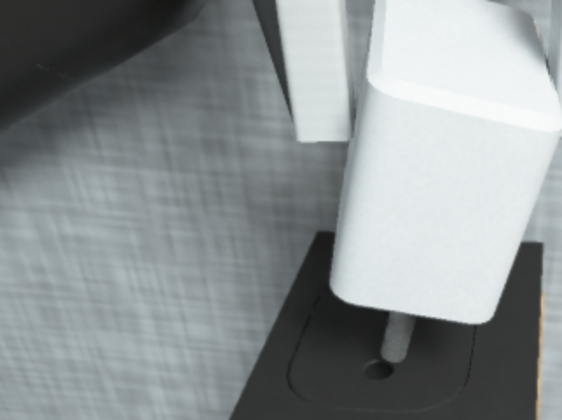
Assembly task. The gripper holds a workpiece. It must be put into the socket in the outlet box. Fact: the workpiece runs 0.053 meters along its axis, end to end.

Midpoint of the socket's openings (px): [387, 336]
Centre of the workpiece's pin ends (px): [393, 319]
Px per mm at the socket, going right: 5.3
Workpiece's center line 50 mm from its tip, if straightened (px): [371, 40]
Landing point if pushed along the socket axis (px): [395, 341]

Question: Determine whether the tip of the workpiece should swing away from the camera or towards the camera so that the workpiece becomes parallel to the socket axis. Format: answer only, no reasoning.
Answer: Towards

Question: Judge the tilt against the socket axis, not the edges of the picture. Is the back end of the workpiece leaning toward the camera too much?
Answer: Yes

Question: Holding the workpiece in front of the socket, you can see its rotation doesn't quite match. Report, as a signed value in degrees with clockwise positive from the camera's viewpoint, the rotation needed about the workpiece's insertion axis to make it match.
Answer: +8 degrees

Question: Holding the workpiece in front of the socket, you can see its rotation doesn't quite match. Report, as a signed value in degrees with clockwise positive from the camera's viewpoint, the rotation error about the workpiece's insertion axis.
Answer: -8 degrees

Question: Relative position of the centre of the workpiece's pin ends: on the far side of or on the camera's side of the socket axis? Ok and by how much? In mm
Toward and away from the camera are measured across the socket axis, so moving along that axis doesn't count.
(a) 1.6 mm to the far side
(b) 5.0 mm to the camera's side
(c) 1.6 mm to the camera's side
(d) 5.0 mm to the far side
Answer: c

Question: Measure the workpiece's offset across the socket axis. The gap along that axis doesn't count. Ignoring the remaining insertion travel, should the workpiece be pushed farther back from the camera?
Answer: Yes.

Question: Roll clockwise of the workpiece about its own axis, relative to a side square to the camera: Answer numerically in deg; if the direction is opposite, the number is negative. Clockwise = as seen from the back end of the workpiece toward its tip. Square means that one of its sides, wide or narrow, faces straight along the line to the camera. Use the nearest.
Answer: -8

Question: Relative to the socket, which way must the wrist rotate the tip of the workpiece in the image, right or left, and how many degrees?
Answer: Right, 14 degrees

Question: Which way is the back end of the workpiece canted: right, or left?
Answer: It's canted right.
